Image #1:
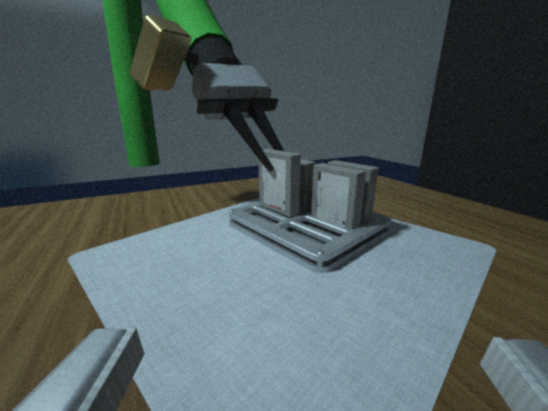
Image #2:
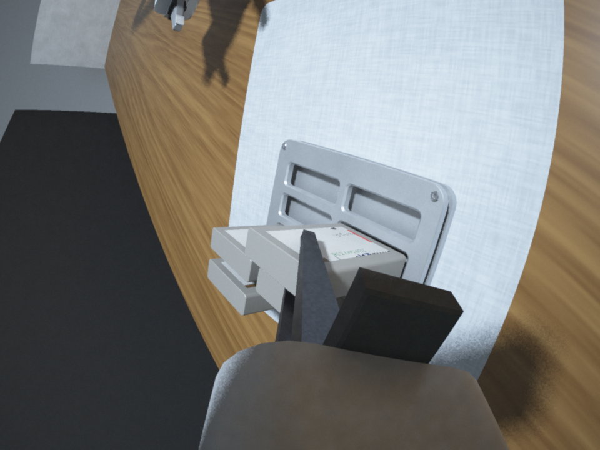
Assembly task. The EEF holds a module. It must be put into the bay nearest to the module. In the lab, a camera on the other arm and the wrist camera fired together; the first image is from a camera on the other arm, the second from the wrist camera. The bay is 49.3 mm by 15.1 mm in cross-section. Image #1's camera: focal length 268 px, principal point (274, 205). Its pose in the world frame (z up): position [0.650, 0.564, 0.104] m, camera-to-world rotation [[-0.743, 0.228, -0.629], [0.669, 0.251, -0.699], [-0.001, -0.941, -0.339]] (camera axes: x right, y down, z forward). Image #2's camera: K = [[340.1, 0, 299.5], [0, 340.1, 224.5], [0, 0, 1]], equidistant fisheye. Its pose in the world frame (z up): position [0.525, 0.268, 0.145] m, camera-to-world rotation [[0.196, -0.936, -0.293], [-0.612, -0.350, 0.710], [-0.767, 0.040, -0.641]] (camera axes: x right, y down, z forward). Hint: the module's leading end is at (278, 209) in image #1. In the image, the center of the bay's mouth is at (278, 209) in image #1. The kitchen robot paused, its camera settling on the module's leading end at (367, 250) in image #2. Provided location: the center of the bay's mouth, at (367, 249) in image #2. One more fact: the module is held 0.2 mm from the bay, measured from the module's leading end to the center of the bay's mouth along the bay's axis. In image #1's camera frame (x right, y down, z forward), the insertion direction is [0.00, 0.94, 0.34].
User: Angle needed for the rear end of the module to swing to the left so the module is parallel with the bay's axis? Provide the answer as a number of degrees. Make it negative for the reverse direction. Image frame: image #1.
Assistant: 0

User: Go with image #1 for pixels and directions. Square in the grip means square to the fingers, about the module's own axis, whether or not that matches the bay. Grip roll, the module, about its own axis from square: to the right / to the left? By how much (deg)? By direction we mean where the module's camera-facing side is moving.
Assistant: 8° right

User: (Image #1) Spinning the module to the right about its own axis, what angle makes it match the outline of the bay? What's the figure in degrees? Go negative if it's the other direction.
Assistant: 0
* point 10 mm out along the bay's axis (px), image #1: (278, 200)
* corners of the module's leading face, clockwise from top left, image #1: (259, 205), (268, 202), (299, 213), (290, 217)
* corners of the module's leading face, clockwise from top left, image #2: (339, 223), (406, 256), (398, 281), (334, 244)
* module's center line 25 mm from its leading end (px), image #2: (335, 254)
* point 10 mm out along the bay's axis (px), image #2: (355, 251)
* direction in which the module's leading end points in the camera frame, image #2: [0.77, -0.04, 0.64]
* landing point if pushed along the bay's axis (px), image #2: (367, 250)
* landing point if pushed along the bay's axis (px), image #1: (278, 209)
